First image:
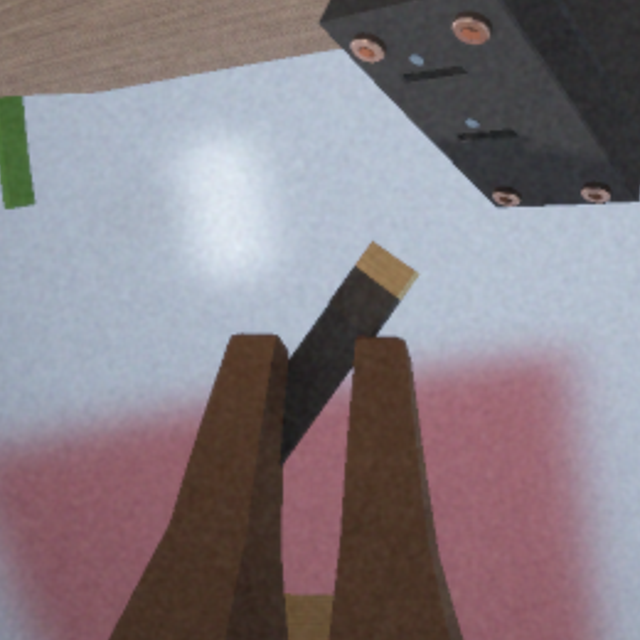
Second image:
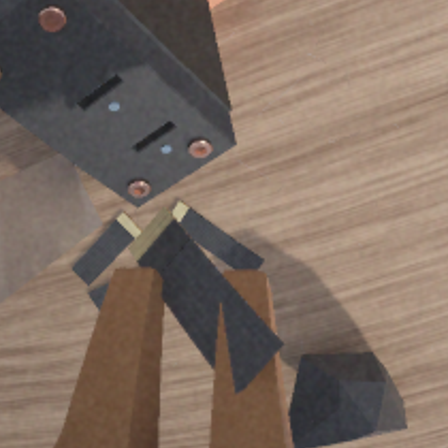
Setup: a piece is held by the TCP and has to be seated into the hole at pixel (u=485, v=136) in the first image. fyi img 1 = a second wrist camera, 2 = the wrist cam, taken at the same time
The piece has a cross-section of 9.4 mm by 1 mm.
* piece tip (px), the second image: (147, 228)
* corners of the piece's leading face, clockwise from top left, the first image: (372, 240), (415, 270), (420, 274), (376, 243)
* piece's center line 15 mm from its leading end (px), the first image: (327, 351)
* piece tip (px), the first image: (395, 256)

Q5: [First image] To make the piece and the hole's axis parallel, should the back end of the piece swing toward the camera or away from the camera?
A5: toward

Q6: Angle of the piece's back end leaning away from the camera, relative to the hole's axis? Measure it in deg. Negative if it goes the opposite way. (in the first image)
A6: 17.1
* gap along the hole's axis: 25 mm
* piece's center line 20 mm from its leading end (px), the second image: (202, 301)
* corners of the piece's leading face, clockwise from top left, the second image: (164, 205), (168, 208), (132, 250), (127, 248)
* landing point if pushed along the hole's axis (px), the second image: (139, 124)
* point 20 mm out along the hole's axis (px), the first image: (452, 255)

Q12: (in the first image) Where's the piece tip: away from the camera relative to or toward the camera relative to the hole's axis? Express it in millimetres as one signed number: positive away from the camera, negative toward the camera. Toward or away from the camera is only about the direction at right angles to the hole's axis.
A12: -8

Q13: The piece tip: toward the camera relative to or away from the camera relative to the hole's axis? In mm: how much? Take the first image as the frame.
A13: 8 mm toward

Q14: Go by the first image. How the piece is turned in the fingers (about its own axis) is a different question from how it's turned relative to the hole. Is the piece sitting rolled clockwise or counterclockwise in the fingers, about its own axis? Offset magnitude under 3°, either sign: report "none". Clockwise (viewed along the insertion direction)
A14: counterclockwise

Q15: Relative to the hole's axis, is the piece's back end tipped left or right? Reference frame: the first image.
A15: left
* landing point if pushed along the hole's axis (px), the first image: (447, 95)

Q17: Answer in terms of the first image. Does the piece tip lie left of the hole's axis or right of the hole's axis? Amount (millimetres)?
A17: 7 mm left

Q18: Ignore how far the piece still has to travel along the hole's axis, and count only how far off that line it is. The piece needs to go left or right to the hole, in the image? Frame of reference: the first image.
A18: Right
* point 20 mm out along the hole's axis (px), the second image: (98, 174)
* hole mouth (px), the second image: (99, 93)

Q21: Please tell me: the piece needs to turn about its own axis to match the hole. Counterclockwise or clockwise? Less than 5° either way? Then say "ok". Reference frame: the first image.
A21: ok

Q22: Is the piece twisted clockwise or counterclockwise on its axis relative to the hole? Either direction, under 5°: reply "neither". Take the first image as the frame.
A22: neither

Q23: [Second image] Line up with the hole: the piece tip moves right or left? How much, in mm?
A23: 8 mm left

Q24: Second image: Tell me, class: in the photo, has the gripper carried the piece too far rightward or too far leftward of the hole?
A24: It has carried it too far rightward.
